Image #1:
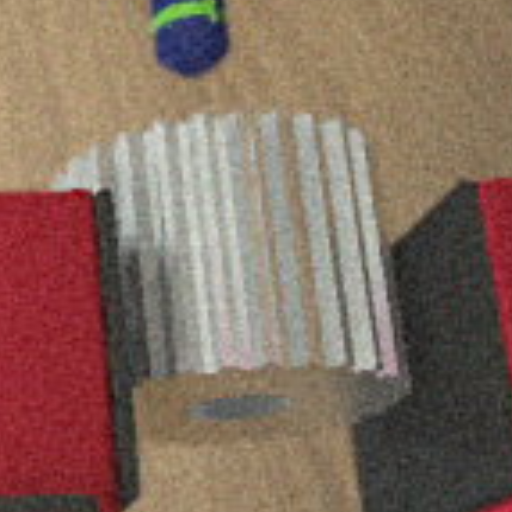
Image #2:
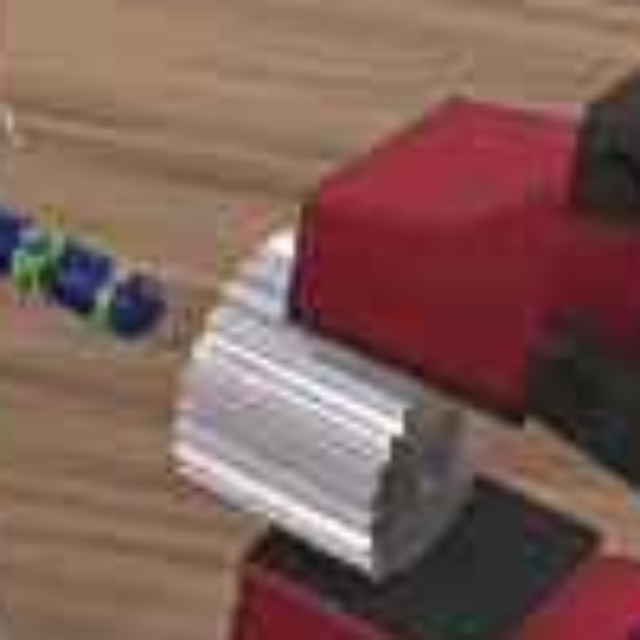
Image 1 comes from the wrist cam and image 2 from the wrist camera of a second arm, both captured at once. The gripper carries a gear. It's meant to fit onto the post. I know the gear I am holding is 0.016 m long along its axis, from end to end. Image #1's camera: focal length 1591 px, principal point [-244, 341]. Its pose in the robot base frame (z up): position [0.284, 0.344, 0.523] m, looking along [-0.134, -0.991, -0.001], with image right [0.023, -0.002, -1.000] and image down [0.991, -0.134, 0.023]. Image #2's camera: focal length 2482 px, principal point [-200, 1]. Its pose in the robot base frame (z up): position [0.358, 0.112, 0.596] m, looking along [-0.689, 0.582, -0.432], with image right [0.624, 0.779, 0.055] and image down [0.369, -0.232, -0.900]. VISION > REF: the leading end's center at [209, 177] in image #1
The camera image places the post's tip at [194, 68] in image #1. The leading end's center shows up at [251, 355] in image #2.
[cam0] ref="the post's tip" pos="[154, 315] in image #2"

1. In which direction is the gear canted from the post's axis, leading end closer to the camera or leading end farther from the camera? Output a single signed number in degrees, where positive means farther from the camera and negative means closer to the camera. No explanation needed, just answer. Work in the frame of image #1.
0
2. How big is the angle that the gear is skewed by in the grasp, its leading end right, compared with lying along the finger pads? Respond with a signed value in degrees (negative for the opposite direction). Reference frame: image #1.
0
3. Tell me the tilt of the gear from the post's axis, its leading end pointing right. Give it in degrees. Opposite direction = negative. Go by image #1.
0
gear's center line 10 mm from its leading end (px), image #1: [226, 318]
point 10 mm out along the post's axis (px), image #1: [210, 203]
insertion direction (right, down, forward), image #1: [-0.02, -0.95, 0.30]
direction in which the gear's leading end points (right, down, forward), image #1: [-0.02, -0.95, 0.30]
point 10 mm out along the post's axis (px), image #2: [265, 368]
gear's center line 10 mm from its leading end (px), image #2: [368, 411]
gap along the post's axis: 8.4 mm
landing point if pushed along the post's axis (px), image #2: [159, 311]
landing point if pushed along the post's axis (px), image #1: [196, 64]
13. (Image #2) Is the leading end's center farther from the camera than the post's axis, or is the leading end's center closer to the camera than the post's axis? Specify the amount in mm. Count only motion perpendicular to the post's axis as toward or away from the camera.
0.5 mm farther
